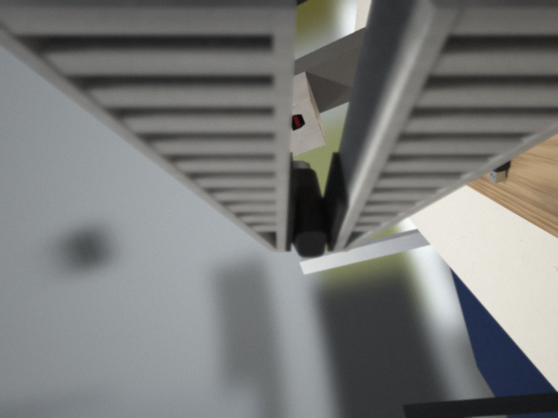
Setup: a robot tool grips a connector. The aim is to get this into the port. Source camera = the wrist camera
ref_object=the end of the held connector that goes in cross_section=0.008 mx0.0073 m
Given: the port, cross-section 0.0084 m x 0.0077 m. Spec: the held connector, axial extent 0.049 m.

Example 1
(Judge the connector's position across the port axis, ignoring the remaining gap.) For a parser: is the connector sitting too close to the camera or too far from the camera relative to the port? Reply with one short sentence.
It is too close to the camera.
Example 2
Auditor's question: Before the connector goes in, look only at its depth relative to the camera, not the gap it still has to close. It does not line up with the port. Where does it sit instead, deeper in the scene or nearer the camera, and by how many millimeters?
Nearer the camera, 1.2 mm
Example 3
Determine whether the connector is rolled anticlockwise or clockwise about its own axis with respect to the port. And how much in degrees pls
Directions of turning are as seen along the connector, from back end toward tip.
clockwise, 24°
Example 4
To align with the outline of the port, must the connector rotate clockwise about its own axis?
no
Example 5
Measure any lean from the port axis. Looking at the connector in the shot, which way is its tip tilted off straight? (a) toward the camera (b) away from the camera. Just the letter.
b
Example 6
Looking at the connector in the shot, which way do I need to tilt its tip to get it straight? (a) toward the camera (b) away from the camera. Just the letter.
a
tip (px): [300, 169]
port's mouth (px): [296, 121]
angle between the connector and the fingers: 68°
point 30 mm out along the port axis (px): [299, 152]
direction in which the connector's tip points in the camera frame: [0.01, -0.54, 0.84]
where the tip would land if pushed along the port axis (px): [296, 119]
